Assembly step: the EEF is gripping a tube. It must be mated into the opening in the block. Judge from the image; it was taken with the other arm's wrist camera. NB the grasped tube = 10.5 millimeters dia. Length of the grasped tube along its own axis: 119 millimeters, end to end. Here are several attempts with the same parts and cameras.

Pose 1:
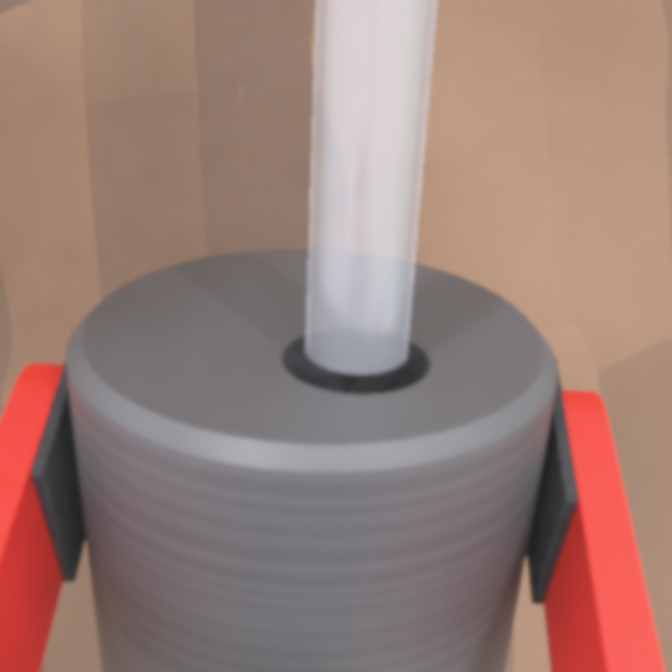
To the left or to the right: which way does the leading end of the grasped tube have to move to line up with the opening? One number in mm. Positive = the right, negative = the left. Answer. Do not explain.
0

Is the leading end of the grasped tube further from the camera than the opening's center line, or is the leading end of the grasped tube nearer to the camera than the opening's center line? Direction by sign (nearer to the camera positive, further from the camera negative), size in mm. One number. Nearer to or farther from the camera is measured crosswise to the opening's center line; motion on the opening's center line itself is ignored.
0

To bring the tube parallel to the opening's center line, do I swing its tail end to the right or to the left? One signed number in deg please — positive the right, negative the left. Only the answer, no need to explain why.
0
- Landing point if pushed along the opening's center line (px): x=355, y=359
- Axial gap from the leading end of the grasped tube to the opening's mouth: 1 mm

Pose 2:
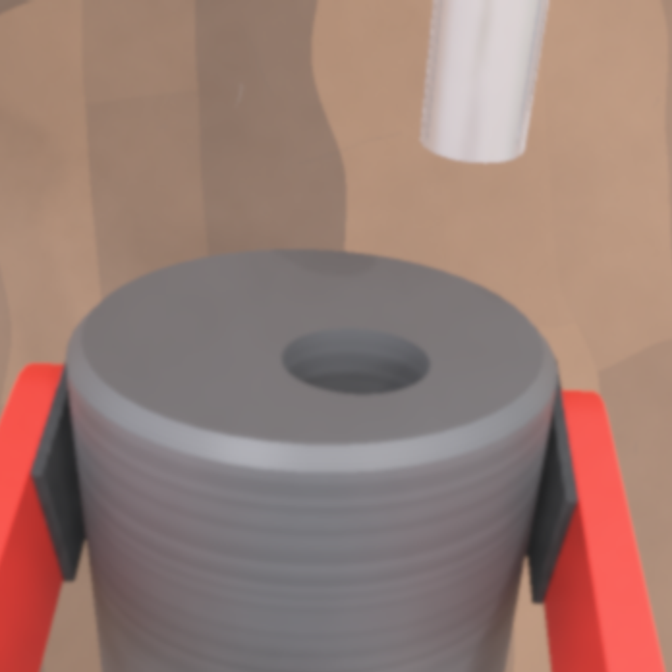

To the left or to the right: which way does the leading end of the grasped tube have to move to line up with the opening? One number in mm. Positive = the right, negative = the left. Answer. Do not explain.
-10

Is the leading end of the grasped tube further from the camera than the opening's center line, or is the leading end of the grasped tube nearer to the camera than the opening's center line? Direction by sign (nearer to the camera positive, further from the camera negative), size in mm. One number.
-9

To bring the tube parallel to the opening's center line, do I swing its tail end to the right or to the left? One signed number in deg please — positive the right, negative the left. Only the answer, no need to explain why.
-1
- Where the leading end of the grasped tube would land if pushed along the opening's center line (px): x=451, y=331
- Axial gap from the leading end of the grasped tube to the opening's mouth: 21 mm

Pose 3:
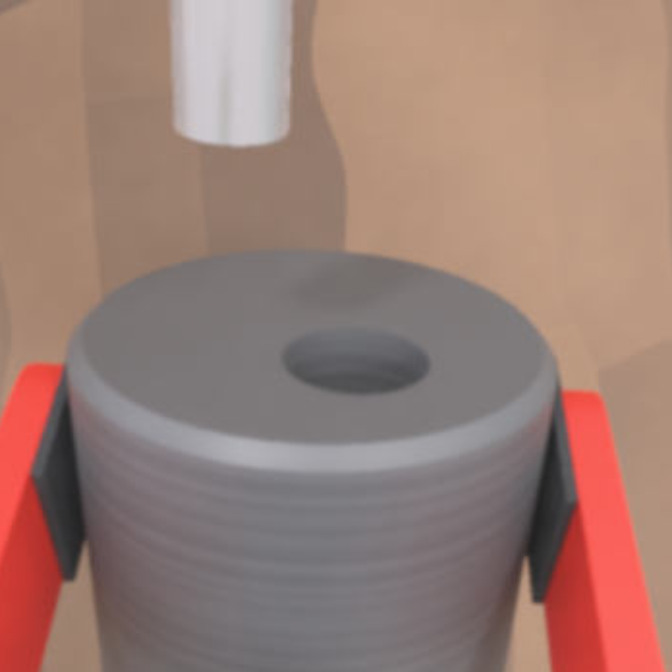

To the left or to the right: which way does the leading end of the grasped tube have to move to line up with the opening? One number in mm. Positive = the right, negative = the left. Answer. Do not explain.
+13

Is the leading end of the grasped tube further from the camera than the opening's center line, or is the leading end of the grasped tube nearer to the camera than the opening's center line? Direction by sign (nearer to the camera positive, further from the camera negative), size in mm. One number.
-2

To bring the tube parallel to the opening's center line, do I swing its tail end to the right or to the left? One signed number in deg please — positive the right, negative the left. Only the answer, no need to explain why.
-1
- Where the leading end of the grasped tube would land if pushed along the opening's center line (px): x=235, y=347
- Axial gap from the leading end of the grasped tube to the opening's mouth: 23 mm

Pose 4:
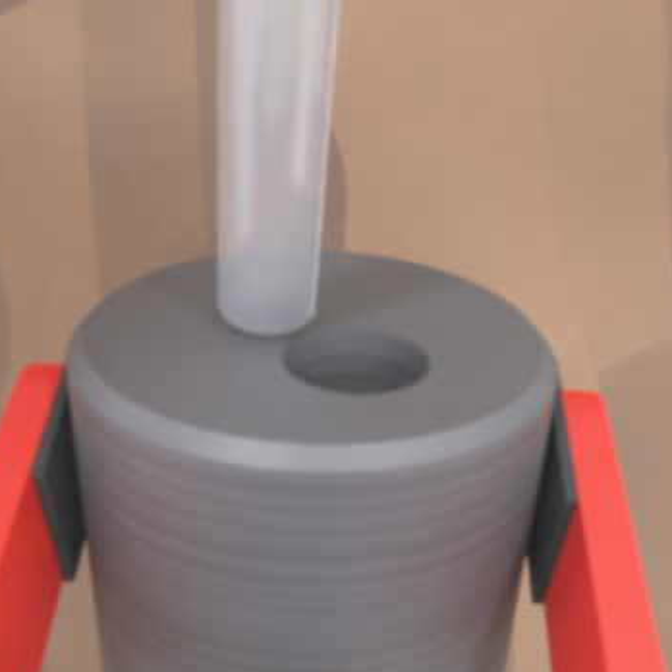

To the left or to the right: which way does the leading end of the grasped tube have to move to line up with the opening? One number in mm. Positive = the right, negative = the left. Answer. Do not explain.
+10

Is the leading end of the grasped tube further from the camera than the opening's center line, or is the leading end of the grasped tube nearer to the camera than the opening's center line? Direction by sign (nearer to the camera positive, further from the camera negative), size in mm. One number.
-9

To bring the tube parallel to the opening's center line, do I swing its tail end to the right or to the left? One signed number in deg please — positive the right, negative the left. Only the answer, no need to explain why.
-2
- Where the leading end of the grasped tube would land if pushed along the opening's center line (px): x=267, y=322
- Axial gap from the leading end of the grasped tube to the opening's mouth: 2 mm

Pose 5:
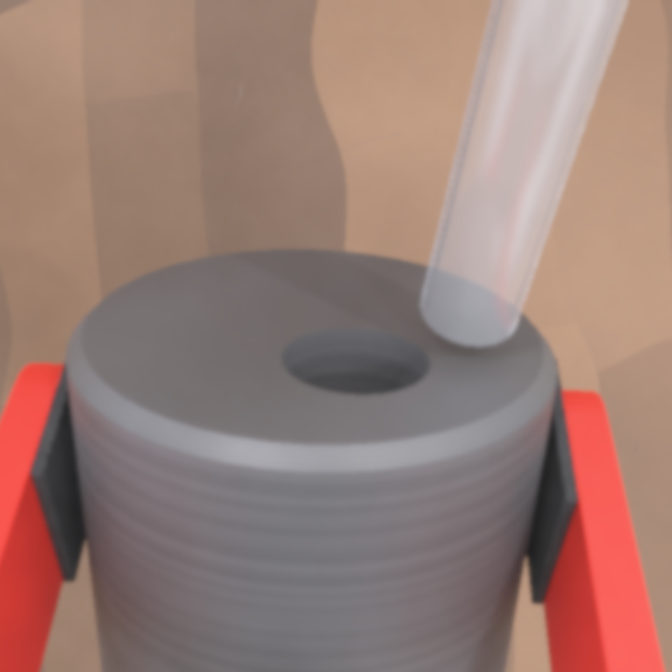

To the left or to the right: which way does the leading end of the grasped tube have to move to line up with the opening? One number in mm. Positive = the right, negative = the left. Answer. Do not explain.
-11

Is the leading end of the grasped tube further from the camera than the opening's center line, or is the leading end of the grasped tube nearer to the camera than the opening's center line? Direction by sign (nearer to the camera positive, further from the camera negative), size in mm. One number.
-6

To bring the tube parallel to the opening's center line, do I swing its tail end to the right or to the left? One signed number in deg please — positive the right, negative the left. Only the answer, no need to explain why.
-6
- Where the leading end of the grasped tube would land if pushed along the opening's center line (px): x=464, y=345
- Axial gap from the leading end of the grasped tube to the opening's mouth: 4 mm
